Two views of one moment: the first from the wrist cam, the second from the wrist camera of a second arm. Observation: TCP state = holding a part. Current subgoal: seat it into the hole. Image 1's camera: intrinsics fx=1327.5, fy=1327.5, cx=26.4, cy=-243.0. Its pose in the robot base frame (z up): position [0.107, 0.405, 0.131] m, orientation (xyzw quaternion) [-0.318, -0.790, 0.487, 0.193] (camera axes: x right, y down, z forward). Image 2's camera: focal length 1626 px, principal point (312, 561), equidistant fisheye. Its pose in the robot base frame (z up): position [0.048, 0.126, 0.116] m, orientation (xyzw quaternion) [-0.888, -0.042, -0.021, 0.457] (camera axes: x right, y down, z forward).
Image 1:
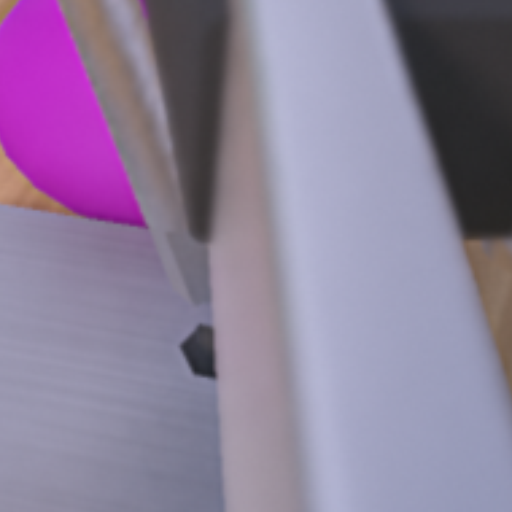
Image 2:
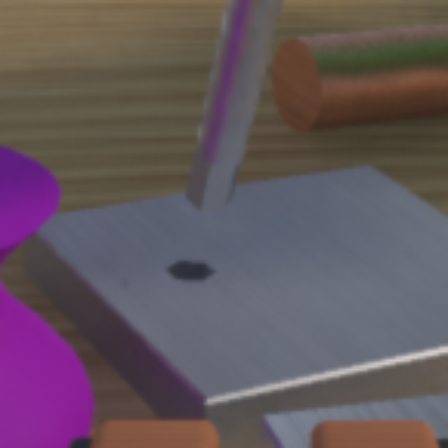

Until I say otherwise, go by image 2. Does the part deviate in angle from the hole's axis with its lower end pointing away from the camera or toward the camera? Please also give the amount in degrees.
Away, 20 deg

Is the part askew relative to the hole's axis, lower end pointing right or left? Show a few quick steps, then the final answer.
Lower end at (208, 199)
30 mm back along its center line: (245, 41)
If it were straight, that would be at (219, 6)
The difference has a component of 27.6 px right
At about 7.29 px/mm, that's 27.6 / 7.29 = 3.8 mm
Its tail end leans asin(3.8 / 30) = 7° that way, so its lower end points left
Final answer: Left

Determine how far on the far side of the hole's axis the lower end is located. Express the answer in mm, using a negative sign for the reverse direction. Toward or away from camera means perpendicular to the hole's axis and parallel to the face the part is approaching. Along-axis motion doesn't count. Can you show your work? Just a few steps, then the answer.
Image 2: lower end at (208, 199), hole at (190, 270)
Image 1: lower end at (208, 282), hole at (214, 352)
Let g be the gap along the axis, d the offset away from image 2's camera, and s the offset to the right in image 2
s ≈ 2.2 mm
In image 2 it looks 10.8 mm out along the axis: 0.9 g + 0.43 d = 10.8
In image 1 it looks -1.3 mm across the axis (right is positive): 0.87 d - 0.49 s = -1.3
Solving: g = 12.1 mm, d = -0.3 mm
Final answer: -0.3

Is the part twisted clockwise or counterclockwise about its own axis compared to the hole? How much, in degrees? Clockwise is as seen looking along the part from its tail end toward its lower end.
Counterclockwise, 14 deg
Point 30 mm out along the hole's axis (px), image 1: (233, 138)
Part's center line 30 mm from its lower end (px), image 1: (114, 40)
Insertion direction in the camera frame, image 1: [0.00, 0.89, 0.45]
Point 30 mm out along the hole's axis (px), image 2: (199, 84)
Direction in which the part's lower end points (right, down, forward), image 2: [-0.21, 0.56, 0.80]
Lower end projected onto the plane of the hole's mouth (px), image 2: (204, 272)
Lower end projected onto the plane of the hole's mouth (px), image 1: (201, 364)

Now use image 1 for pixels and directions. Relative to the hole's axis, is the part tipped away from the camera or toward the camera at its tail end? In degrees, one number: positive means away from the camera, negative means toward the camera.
3

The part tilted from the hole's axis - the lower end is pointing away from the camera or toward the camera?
Toward

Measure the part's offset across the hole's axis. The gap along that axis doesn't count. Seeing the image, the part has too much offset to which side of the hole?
The left

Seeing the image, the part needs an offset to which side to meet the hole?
The right
